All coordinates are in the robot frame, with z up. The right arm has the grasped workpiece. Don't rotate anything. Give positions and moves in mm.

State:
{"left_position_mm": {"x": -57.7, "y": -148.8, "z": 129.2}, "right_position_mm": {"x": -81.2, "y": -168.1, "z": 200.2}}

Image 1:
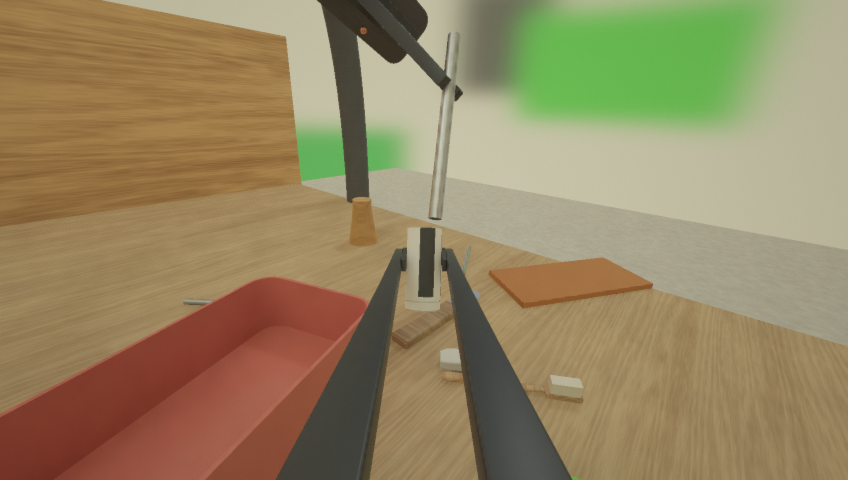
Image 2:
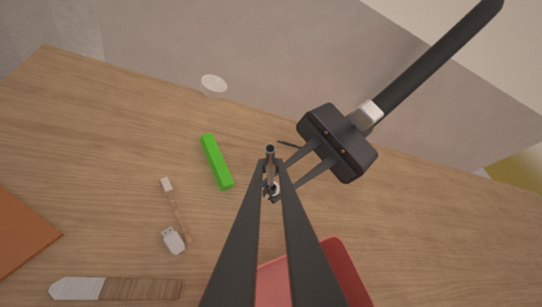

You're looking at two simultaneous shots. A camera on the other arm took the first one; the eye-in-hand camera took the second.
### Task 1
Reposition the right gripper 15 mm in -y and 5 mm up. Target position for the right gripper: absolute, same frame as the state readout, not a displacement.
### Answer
{"x": -81.2, "y": -183.1, "z": 205.2}
